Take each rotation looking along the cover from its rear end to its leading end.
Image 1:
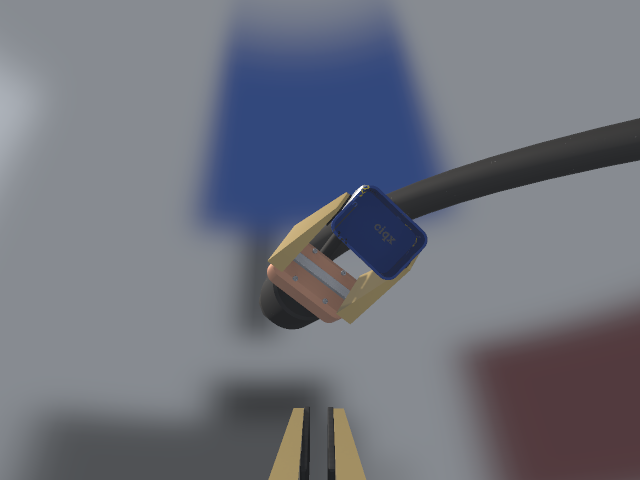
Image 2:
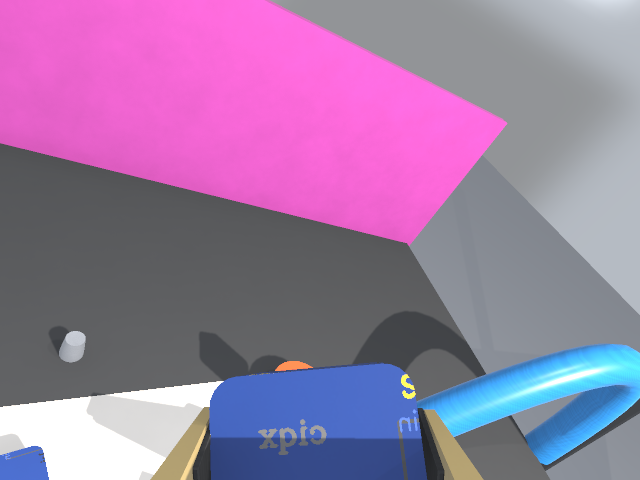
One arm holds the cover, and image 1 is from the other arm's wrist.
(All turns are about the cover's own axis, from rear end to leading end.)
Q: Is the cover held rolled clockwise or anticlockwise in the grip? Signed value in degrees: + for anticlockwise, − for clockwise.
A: 5.5
